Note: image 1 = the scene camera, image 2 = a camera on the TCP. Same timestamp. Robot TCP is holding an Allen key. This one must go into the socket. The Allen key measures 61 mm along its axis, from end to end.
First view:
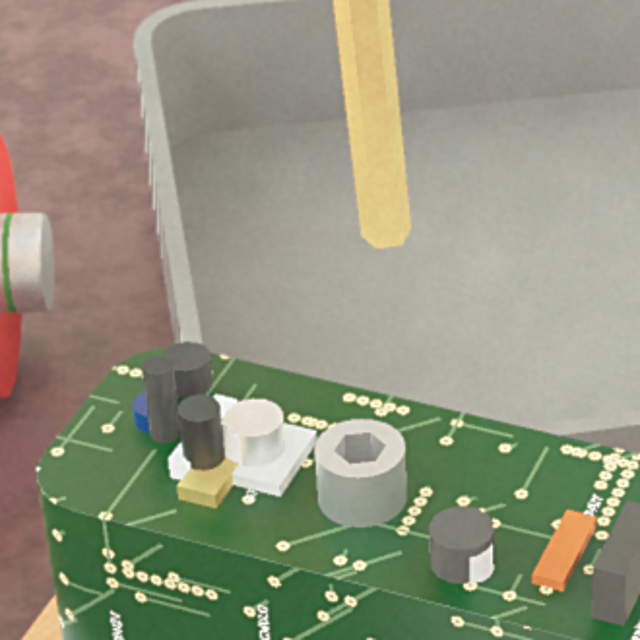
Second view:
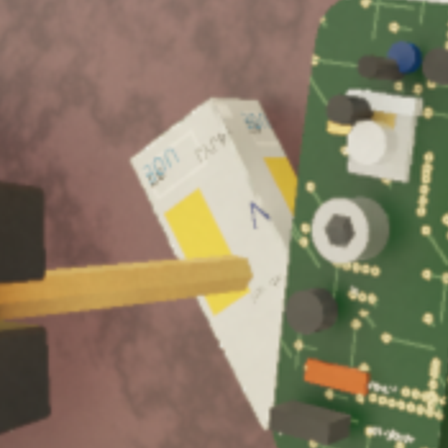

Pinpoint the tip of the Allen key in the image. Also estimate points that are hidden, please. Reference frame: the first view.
(386, 234)
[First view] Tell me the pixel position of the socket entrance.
(360, 448)
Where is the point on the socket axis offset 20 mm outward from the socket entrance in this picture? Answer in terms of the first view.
(351, 285)
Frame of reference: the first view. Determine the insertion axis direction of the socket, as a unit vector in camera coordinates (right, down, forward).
[-0.04, 0.79, 0.62]
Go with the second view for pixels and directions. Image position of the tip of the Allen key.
(240, 272)
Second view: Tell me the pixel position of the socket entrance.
(339, 231)
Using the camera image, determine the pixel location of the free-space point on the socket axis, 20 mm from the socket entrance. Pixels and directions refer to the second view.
(263, 240)
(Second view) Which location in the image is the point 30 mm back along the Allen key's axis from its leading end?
(53, 291)
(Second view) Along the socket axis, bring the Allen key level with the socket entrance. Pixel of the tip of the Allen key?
(343, 256)
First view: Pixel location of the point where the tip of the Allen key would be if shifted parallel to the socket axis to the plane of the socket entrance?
(395, 449)
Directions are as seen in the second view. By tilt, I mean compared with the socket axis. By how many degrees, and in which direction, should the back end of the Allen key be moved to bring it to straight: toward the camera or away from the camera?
8°, toward the camera
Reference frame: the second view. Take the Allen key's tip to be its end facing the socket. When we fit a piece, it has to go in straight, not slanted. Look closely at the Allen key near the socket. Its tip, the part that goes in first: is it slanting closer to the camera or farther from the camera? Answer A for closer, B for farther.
A
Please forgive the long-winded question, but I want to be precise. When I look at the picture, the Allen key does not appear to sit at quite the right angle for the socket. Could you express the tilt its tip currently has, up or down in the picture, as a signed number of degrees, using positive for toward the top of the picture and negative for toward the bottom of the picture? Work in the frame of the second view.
-2°
